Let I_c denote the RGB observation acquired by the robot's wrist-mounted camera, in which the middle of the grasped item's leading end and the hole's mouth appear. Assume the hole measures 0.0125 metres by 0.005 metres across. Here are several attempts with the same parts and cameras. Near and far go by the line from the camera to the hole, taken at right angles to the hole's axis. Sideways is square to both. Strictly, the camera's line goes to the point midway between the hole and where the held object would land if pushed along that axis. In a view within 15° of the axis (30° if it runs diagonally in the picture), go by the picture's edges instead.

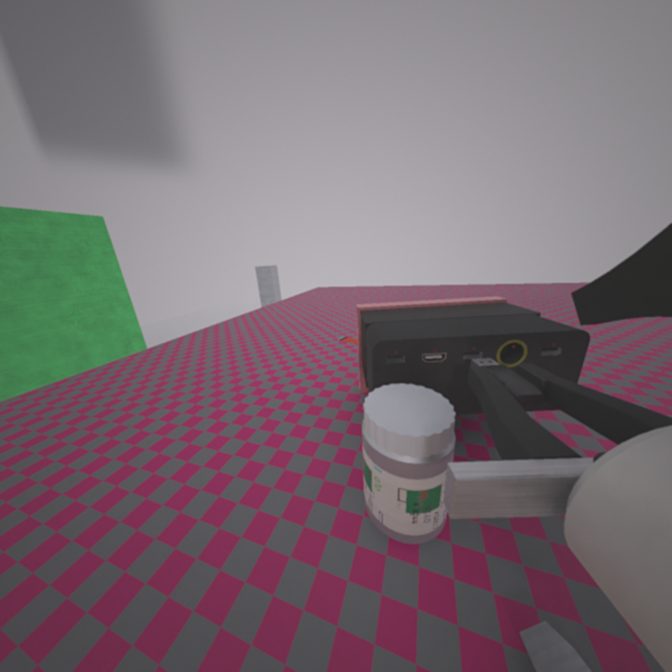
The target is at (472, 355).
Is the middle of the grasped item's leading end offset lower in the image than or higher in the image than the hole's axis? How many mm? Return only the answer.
0 mm
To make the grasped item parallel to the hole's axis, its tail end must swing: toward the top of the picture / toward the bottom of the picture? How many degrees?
0°
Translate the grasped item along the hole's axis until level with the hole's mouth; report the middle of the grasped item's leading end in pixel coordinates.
(472, 355)

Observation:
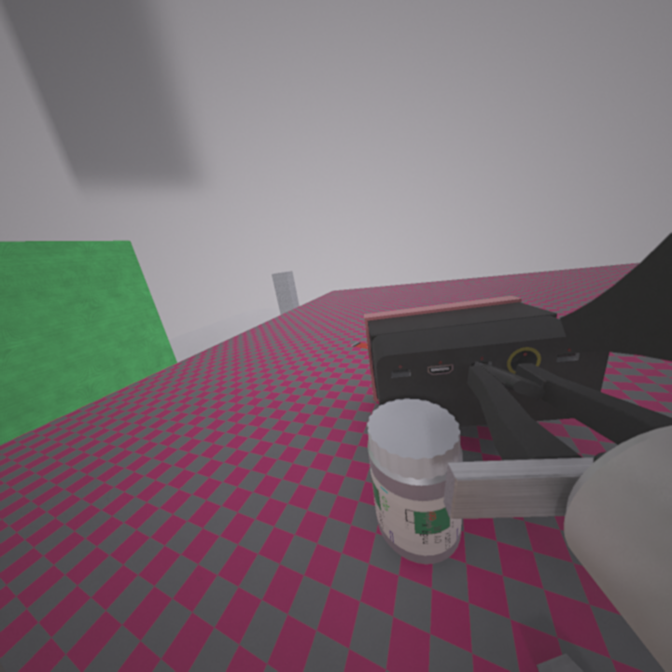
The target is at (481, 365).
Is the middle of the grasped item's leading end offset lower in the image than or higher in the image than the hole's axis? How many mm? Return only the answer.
0 mm
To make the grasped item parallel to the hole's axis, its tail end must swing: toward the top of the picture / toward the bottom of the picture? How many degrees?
8° down
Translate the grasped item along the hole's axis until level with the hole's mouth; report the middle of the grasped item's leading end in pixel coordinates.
(481, 365)

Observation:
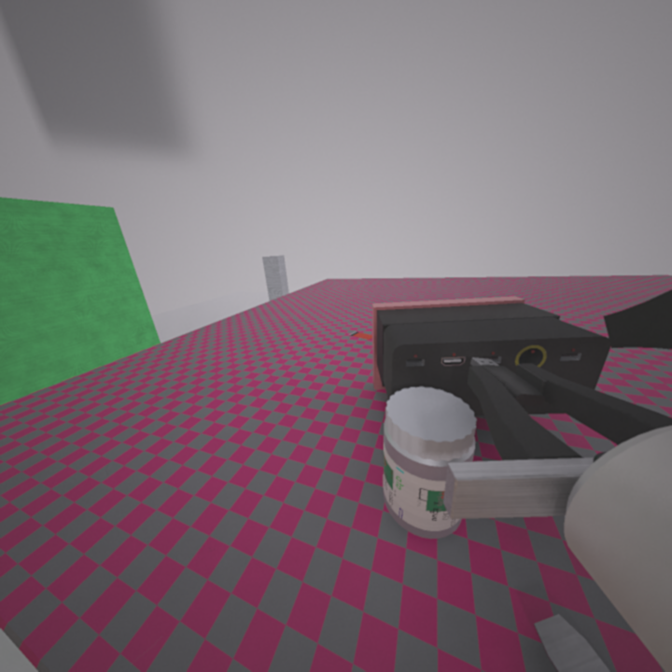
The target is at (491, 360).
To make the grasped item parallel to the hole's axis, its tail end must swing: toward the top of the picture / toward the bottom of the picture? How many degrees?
3° down
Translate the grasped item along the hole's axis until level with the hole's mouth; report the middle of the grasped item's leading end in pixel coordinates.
(471, 353)

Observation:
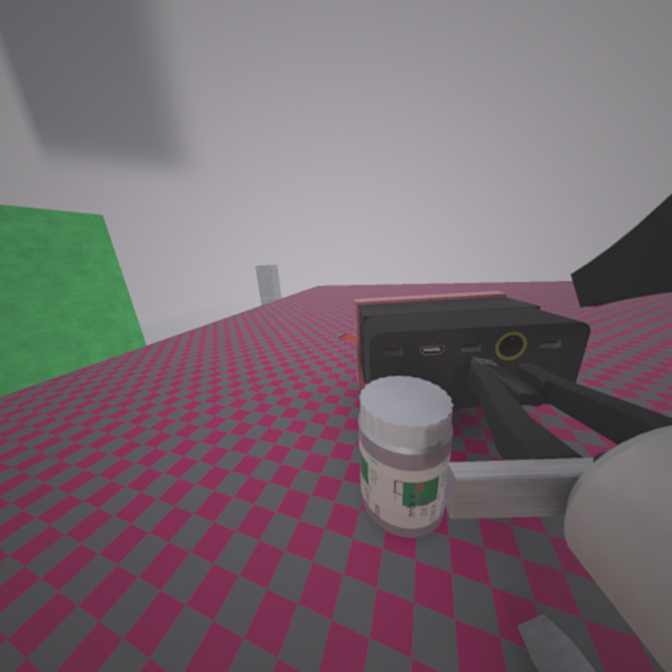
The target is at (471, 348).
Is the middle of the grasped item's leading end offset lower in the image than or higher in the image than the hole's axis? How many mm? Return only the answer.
3 mm lower
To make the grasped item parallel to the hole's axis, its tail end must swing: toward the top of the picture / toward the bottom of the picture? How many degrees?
0°
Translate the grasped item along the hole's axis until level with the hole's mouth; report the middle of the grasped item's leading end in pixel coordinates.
(473, 355)

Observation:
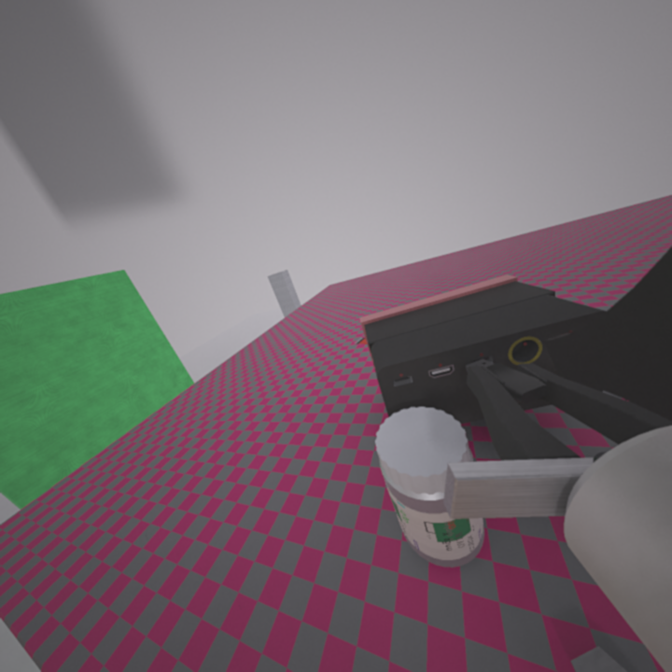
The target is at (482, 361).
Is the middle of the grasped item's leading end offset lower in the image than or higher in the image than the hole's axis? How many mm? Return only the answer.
5 mm lower
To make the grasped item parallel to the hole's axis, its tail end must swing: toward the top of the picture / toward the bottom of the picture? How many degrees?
13° down
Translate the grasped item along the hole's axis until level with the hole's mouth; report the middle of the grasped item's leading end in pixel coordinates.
(473, 364)

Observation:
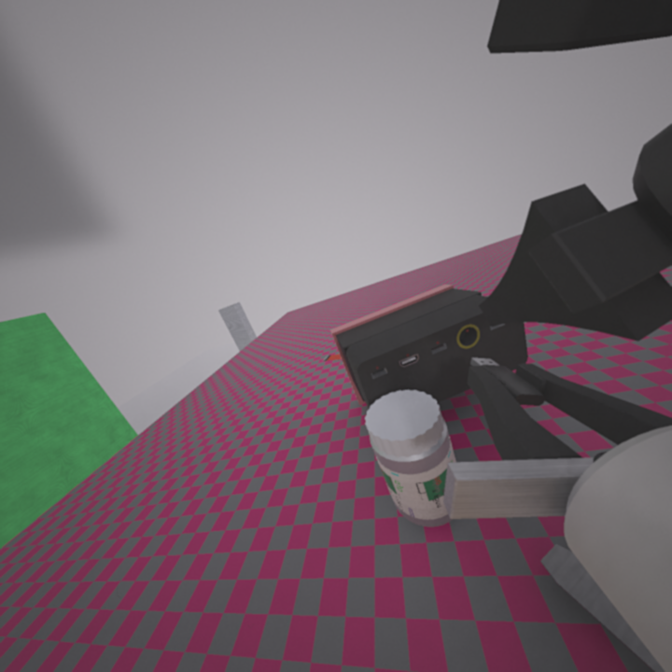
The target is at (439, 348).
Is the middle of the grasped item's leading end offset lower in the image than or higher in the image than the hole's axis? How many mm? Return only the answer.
5 mm higher
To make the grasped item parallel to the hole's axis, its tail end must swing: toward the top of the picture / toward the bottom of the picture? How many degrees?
8° up
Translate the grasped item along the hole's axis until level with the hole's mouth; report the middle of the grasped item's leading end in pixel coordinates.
(445, 344)

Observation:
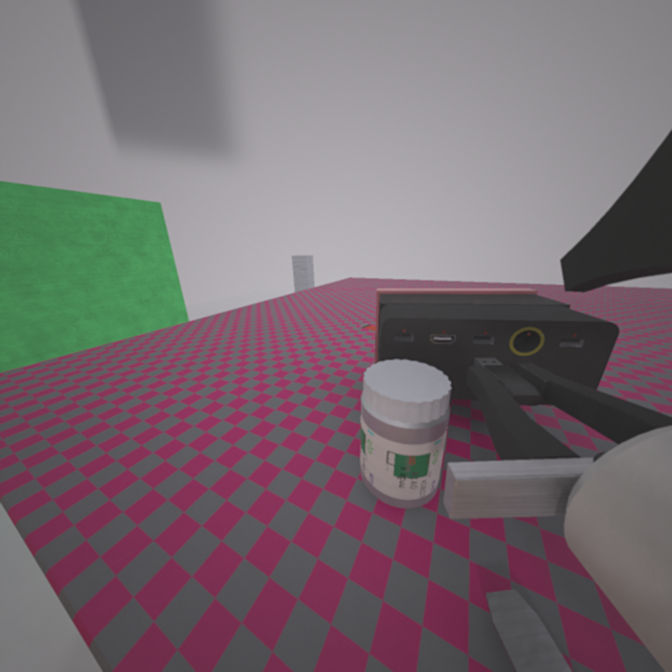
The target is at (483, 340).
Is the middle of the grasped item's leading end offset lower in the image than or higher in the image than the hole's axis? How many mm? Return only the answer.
9 mm lower
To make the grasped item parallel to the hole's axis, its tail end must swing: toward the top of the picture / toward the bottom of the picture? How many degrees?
3° down
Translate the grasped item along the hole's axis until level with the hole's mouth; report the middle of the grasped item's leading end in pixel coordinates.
(477, 353)

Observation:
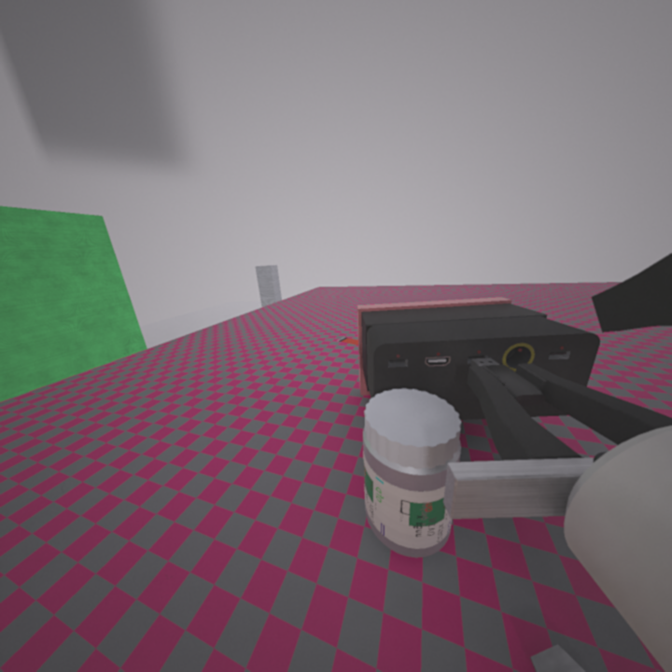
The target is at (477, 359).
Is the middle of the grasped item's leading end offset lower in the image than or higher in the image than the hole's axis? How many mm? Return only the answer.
0 mm
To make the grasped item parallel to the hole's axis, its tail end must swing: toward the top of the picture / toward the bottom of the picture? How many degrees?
0°
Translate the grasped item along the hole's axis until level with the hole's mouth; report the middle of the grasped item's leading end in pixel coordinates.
(477, 359)
